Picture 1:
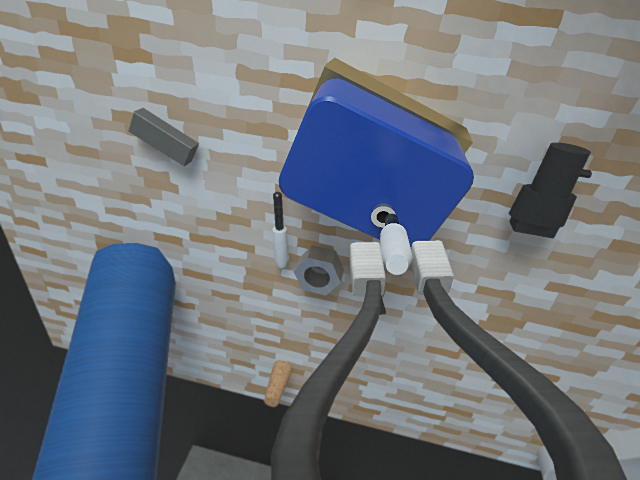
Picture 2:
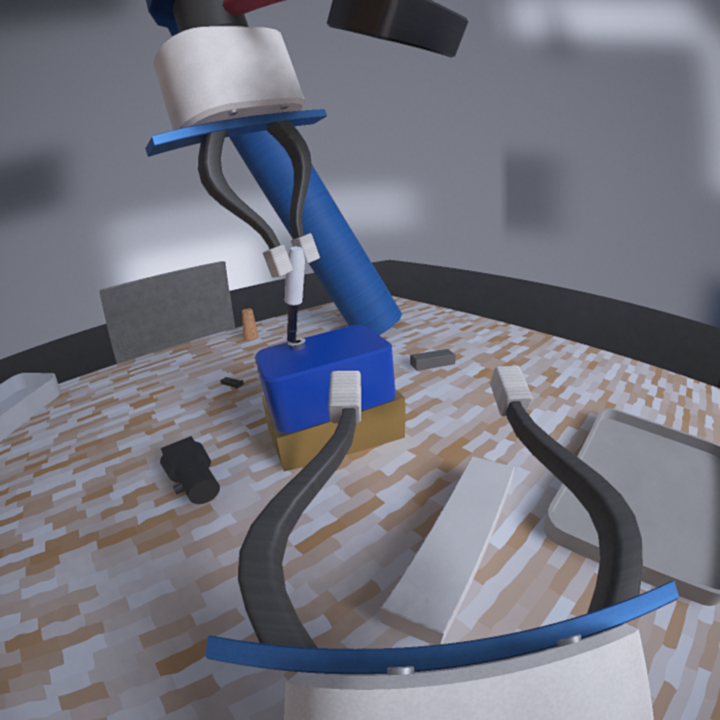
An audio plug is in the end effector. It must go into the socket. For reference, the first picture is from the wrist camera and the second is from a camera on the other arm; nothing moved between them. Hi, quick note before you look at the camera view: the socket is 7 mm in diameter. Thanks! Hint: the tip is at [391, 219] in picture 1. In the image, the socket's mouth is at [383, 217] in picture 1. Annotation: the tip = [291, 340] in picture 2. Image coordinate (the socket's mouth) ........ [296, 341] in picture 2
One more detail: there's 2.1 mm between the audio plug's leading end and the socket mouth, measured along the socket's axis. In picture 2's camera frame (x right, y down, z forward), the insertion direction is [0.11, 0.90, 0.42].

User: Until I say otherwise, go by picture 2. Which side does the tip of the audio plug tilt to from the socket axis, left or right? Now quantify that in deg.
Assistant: 11° left
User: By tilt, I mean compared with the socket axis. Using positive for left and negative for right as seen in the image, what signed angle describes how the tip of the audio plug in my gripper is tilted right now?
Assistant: 11°
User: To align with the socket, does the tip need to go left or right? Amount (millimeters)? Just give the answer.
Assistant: 3.2 mm right
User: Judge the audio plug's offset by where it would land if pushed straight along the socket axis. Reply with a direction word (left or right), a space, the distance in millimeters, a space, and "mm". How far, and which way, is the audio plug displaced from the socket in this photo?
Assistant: left 3.2 mm
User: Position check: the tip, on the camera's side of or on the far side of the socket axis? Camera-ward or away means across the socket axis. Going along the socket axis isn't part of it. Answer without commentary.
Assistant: camera's side
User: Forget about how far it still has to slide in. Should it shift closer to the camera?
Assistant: No
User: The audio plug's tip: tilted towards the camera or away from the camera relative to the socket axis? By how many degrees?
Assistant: 15° away
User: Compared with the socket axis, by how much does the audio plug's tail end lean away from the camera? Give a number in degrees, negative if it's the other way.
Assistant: -15
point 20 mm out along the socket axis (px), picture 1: [383, 240]
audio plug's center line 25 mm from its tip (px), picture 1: [393, 232]
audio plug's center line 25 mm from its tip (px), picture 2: [292, 307]
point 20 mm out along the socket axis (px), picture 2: [291, 313]
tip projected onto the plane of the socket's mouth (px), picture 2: [292, 343]
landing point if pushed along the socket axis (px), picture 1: [391, 217]
